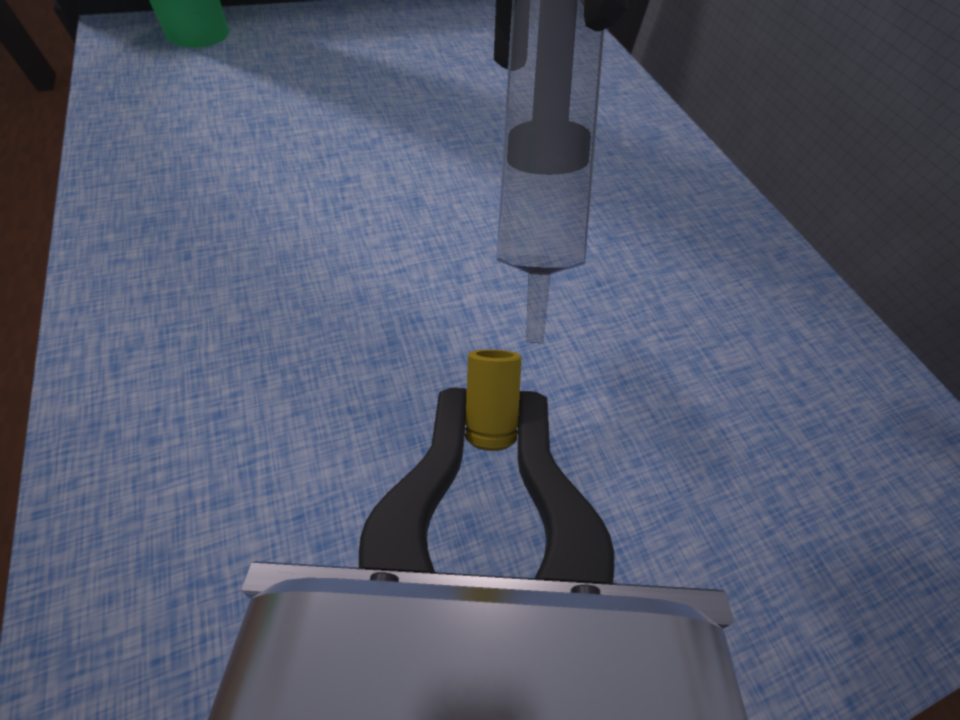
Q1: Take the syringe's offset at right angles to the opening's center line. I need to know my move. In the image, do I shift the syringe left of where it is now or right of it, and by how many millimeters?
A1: Left of it, 10.0 mm
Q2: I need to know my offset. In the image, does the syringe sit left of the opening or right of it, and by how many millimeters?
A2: Right of it, 10.0 mm
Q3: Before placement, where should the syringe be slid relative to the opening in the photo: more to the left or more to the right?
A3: It should be slid more to the left.
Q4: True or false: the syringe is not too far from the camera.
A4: False
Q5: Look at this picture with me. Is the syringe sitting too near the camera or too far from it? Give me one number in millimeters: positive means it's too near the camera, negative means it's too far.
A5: -4.9 mm
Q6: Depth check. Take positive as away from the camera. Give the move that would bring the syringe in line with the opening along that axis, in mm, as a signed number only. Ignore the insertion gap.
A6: -4.9
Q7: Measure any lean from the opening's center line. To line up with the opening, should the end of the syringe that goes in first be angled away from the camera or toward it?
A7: away
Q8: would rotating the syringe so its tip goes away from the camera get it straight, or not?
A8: yes
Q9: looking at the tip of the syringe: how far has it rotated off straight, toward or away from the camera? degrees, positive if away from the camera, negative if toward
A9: -6.7°
